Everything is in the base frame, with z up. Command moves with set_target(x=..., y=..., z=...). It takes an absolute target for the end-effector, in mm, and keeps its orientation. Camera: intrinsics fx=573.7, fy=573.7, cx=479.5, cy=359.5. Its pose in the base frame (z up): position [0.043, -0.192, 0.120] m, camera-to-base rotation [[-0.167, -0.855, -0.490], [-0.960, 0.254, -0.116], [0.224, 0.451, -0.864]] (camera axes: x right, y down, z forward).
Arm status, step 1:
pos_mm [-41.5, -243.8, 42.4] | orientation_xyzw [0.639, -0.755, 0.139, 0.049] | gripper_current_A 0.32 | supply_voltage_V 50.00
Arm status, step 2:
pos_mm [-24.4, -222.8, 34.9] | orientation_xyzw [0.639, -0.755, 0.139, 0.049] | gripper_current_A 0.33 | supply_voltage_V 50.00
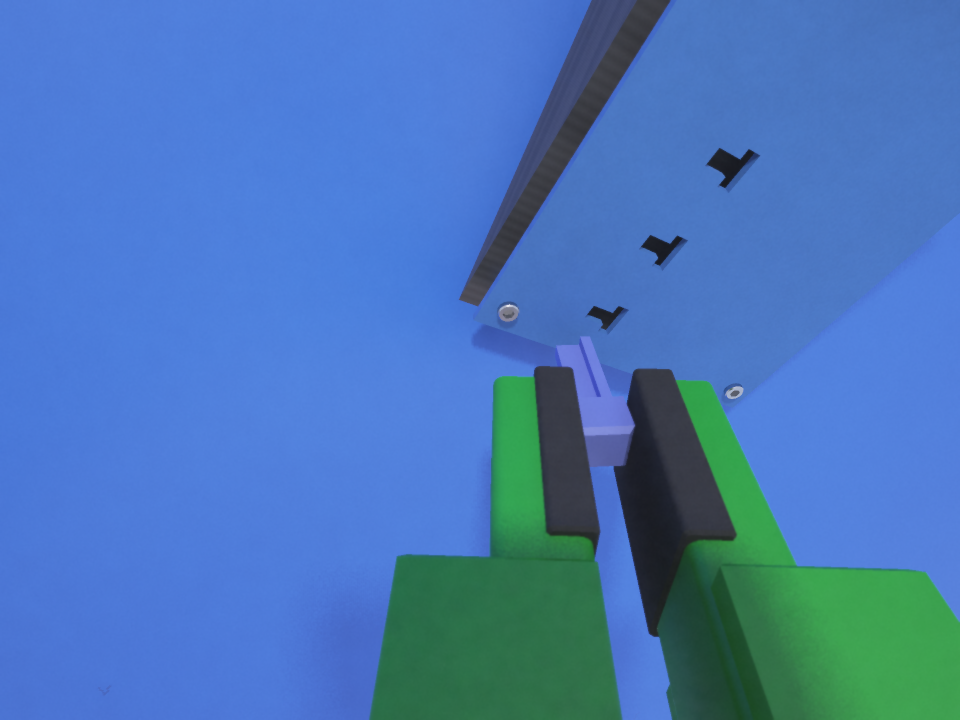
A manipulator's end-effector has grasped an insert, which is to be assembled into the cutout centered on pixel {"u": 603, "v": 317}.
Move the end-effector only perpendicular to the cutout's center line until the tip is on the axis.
set_target(x=-20.6, y=-230.7, z=37.4)
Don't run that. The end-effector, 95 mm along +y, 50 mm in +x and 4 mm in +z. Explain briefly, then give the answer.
Now at [-24.4, -222.8, 34.9]
Move by [50.0, 95.0, 4.0]
x: -24.4 + 50.0 = 25.6
y: -222.8 + 95.0 = -127.8
z: 34.9 + 4.0 = 38.9
So: set_target(x=25.6, y=-127.8, z=38.9)
